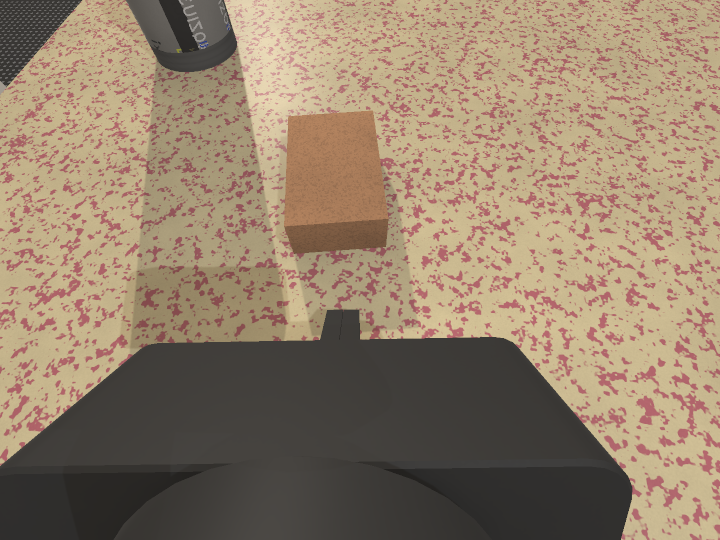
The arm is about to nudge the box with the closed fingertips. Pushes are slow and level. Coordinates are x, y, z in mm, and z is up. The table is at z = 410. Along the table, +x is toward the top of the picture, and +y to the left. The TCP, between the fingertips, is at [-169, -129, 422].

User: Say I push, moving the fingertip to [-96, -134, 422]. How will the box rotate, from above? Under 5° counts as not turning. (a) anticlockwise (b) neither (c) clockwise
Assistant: a
